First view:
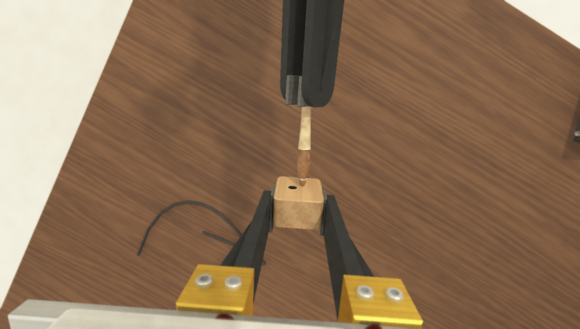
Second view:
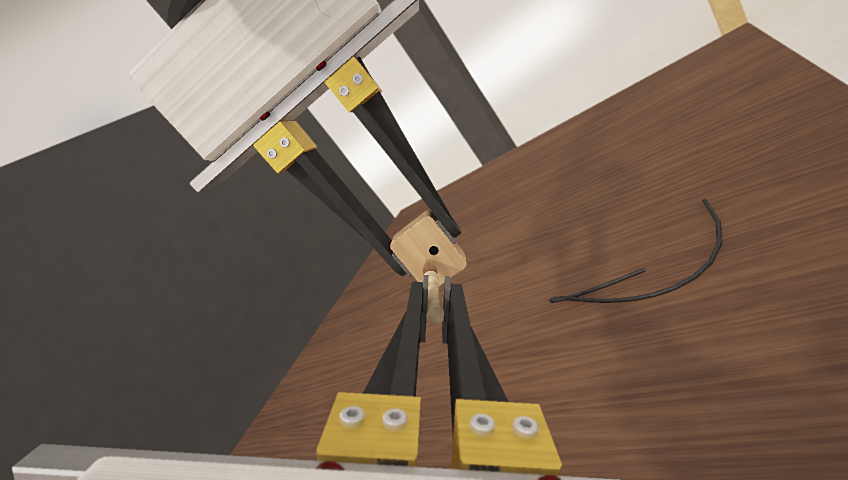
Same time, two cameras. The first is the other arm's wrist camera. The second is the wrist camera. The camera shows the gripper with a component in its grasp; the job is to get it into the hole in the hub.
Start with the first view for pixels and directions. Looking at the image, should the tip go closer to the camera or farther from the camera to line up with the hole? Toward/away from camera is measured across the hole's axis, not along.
closer
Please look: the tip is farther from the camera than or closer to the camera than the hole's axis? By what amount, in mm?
farther, 3.0 mm
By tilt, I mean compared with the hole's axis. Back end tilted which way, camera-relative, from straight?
Away from the camera.
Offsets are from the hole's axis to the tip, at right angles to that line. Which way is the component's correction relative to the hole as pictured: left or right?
Left
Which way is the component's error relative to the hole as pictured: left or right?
Right
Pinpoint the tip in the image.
(302, 185)
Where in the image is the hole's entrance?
(292, 187)
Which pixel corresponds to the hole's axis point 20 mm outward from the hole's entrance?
(294, 152)
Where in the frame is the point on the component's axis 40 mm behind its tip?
(306, 114)
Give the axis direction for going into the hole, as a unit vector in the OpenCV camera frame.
[-0.06, 0.95, 0.31]
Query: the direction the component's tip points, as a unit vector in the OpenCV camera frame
[-0.04, 0.97, 0.24]
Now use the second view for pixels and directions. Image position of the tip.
(428, 261)
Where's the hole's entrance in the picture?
(433, 250)
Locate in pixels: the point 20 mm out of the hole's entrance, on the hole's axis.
(433, 262)
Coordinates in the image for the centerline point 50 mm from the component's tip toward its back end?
(434, 306)
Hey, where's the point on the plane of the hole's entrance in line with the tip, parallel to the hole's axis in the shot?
(428, 261)
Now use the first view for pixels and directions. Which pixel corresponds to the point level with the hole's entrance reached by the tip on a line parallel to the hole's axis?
(302, 186)
